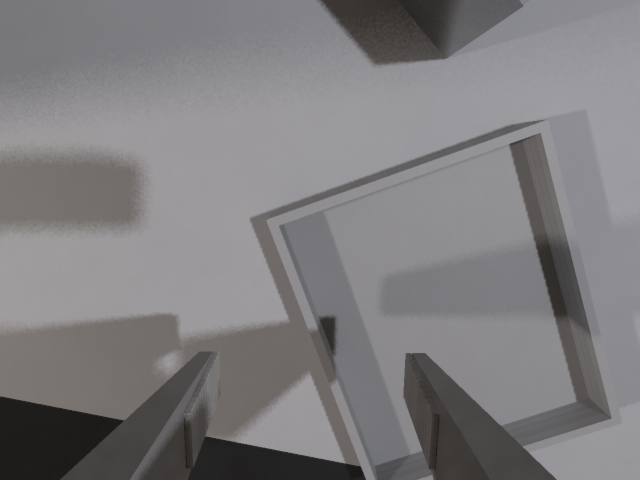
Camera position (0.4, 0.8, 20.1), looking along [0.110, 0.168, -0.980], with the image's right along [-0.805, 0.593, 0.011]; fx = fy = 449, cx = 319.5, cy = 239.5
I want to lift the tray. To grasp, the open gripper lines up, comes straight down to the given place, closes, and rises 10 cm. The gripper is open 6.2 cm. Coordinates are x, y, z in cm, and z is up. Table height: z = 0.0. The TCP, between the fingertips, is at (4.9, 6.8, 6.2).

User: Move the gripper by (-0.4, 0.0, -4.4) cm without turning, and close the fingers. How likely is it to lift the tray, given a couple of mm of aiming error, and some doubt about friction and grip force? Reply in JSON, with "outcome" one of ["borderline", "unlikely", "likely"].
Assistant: {"outcome": "borderline"}

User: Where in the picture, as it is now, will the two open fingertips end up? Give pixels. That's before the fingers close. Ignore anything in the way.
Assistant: (248, 317) and (391, 319)

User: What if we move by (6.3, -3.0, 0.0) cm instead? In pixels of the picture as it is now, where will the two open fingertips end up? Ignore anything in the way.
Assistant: (20, 409) and (202, 410)

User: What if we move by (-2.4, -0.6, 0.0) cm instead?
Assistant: (265, 320) and (453, 321)
